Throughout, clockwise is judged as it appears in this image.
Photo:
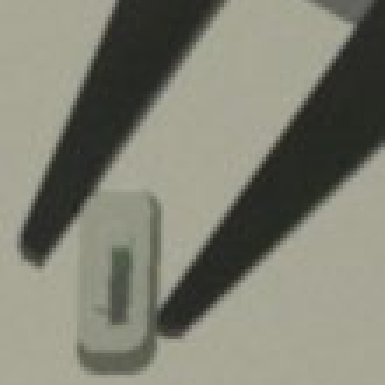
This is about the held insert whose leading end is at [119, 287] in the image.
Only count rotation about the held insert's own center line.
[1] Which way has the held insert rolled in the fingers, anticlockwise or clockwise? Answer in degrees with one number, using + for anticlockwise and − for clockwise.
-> 31.6
